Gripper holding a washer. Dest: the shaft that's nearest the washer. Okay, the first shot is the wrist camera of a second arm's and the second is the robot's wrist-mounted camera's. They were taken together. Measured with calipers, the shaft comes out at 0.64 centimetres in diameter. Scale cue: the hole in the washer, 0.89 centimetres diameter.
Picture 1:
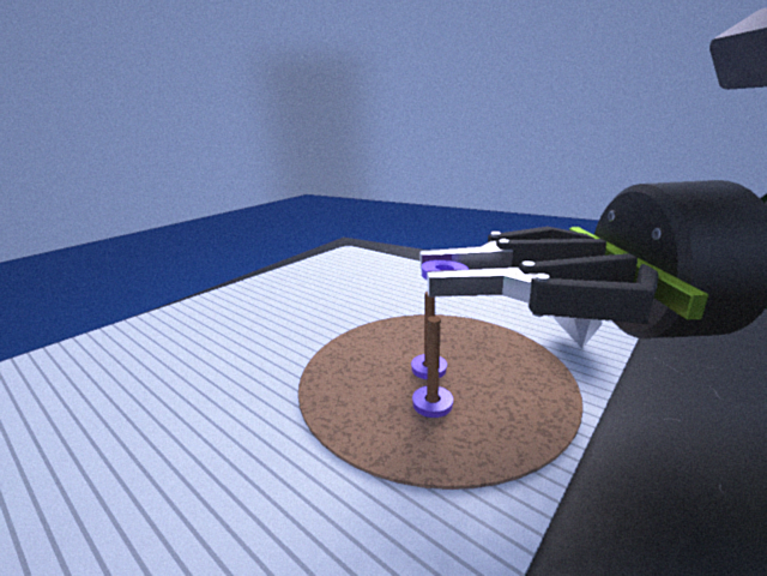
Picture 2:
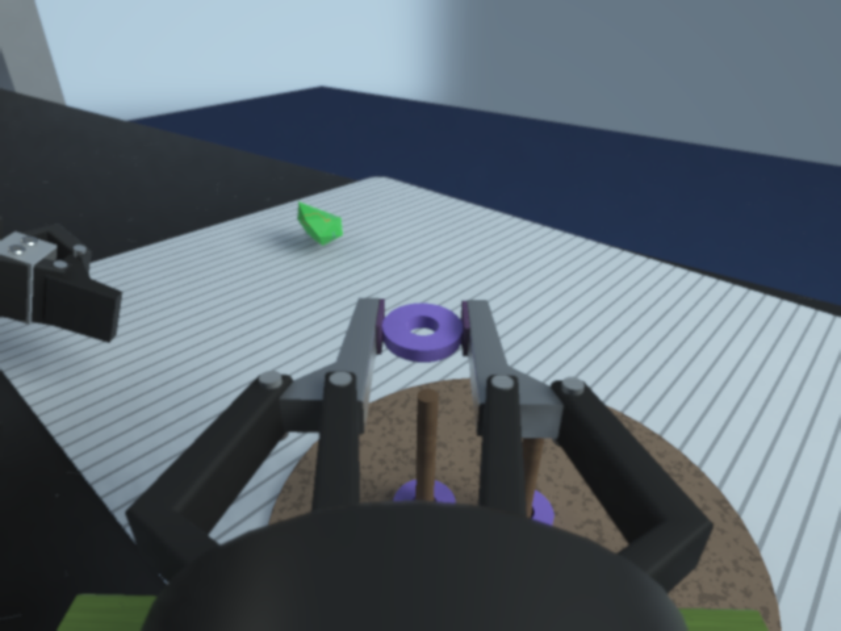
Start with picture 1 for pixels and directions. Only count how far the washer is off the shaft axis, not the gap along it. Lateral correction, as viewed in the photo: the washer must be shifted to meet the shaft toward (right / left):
Left
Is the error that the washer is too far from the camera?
No
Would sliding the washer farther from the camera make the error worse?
No
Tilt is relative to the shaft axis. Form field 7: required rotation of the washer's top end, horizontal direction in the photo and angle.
Left, 3°
